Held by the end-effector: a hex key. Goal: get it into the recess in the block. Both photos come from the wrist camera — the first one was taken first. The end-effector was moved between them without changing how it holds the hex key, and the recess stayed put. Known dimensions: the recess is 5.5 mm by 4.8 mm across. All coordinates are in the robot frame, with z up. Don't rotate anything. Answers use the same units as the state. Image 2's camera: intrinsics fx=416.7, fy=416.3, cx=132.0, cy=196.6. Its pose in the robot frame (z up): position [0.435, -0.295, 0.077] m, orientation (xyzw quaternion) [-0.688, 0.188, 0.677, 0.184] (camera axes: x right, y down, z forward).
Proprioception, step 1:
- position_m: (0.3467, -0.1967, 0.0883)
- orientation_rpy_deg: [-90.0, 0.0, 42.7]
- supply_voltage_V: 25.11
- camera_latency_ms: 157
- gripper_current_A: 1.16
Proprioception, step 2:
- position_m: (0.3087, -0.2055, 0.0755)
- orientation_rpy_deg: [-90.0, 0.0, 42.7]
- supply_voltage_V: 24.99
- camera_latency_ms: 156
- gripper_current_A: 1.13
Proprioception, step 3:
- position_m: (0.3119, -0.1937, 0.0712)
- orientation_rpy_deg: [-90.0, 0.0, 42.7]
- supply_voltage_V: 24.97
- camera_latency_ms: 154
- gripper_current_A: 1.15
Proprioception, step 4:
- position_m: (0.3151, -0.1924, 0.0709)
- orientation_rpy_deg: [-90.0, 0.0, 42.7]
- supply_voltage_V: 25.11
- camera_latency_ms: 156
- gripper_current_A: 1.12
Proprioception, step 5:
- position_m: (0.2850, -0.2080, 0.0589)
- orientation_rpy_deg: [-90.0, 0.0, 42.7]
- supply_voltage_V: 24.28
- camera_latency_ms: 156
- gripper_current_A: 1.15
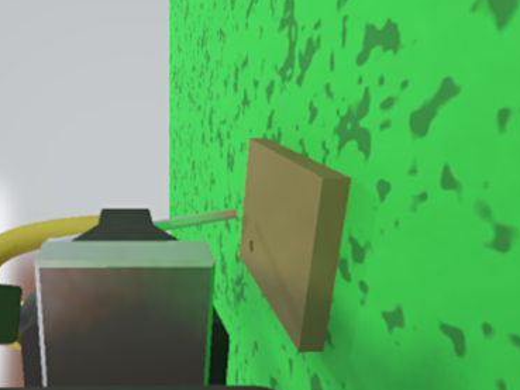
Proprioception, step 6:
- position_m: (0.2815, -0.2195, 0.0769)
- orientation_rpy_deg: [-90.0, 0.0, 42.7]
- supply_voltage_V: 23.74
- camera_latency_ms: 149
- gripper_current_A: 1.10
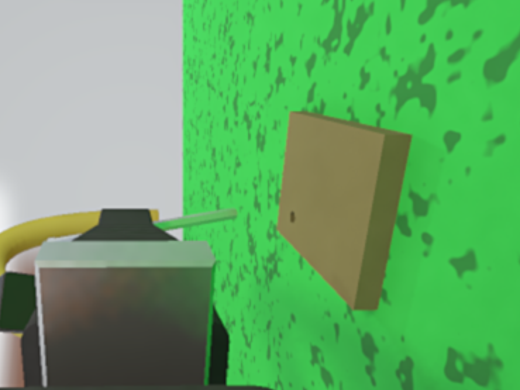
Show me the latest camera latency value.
149 ms
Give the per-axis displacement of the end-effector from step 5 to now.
(-0.0035, -0.0115, 0.0180)
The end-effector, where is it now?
(0.2815, -0.2195, 0.0769)
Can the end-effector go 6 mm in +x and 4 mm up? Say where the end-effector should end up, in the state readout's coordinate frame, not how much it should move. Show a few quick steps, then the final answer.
Now at (0.2815, -0.2195, 0.0769)
Move by (0.0060, 0.0000, 0.0040)
x: 0.2815 + 0.0060 = 0.2875
y: -0.2195 + 0.0000 = -0.2195
z: 0.0769 + 0.0040 = 0.0809
Final answer: (0.2875, -0.2195, 0.0809)
